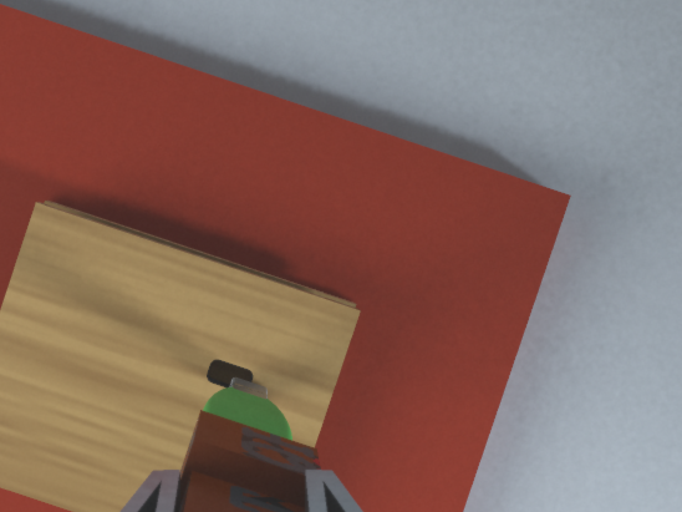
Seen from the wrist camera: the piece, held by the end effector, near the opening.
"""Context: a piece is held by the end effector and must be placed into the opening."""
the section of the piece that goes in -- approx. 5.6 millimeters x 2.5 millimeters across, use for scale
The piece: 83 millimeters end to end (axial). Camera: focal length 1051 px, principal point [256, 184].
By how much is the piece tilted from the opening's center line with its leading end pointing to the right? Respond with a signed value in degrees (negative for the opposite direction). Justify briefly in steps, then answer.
Leading end at [247, 389]
50 mm back along its center line: [243, 498]
If it were straight, that would be at [244, 496]
The difference has a component of 0.8 px to the left
At about 9.81 px/mm, that's 0.8 / 9.81 = 0.1 mm
Its rear end leans asin(0.1 / 50) = 0° that way
So: 0
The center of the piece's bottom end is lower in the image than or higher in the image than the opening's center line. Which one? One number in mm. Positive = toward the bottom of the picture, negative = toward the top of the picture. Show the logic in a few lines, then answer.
Leading end at [247, 389], opening at [229, 376]
Gap along the axis ≈ 0.4 mm
Pushed straight in, it lands at [247, 389]
Its miss has a component of 13.0 px toward the bottom of the picture
Scale that way ≈ 6.65 px/mm
Offset = 13.0 / 6.65 = 2.0 mm
So: 2.0
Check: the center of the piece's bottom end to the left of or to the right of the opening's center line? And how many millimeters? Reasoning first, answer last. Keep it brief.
Leading end at [247, 389], opening at [229, 376]
Gap along the axis ≈ 0.4 mm
Pushed straight in, it lands at [247, 389]
Its miss has a component of 18.1 px to the right
Scale that way ≈ 6.67 px/mm
Offset = 18.1 / 6.67 = 2.7 mm
So: right, 2.7 mm
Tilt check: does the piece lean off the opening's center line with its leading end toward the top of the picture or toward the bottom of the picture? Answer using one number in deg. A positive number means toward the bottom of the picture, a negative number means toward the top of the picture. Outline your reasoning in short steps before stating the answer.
Leading end at [247, 389]
50 mm back along its center line: [243, 498]
If it were straight, that would be at [244, 496]
The difference has a component of 2.4 px toward the bottom of the picture
At about 9.76 px/mm, that's 2.4 / 9.76 = 0.2 mm
Its rear end leans asin(0.2 / 50) = 0° that way
So: 0
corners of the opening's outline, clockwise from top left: [213, 358], [253, 372], [246, 393], [206, 379]
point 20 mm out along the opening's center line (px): [226, 407]
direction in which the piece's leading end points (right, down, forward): [0.00, -0.03, 1.00]
